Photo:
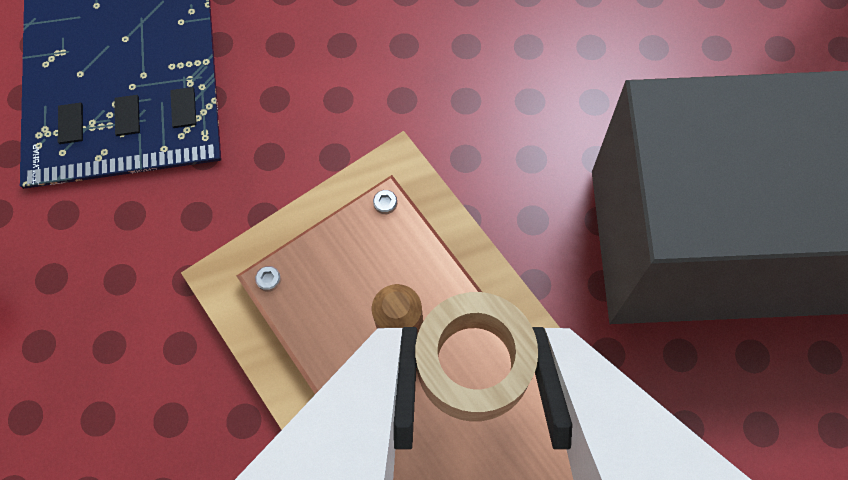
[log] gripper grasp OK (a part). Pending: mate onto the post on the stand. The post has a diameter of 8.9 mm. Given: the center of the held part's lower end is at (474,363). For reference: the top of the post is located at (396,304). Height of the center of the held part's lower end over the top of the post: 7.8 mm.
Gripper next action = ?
Shift the part 13.2 mm left and 12.1 mm up in the image. Then push it straight on.
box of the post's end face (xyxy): [382, 291, 409, 318]
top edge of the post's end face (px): (396,291)
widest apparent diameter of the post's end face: 28 px
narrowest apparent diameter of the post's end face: 27 px
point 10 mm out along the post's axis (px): (392,287)
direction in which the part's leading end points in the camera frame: [0.00, 0.36, 0.93]
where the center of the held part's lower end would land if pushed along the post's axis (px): (472,373)
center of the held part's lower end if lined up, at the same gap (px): (393,291)
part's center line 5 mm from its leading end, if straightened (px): (475,356)
